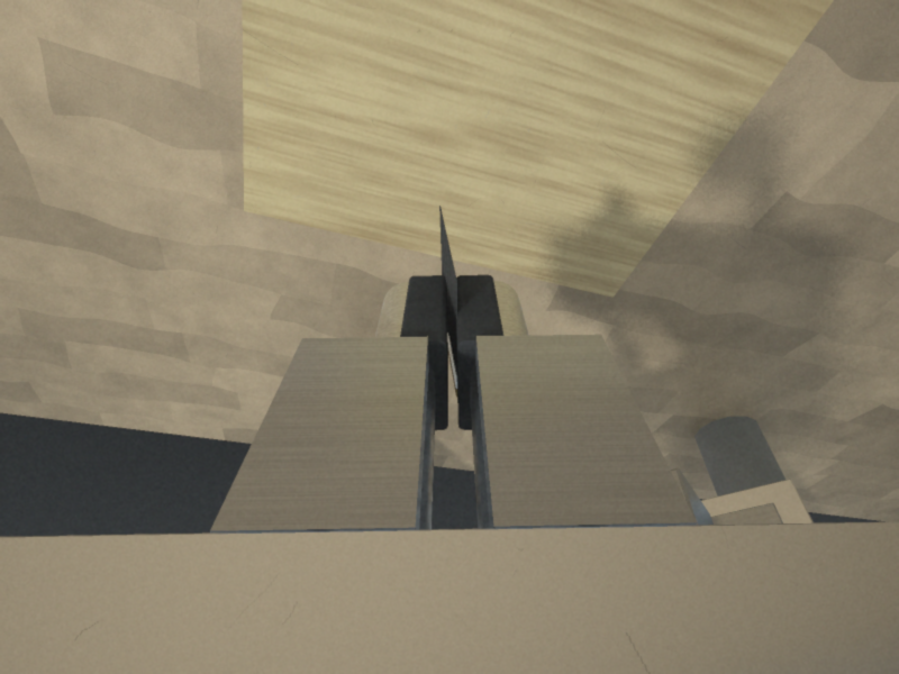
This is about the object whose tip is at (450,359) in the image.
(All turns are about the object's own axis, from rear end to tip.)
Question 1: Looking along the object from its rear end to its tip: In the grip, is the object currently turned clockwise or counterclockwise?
counterclockwise

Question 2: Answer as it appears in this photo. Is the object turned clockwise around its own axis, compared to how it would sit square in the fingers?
no

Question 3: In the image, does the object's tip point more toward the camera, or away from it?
away

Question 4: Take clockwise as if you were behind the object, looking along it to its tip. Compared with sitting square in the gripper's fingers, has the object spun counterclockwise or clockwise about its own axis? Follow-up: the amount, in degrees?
8 degrees counterclockwise

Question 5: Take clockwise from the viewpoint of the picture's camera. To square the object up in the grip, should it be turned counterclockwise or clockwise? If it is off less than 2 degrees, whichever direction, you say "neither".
clockwise
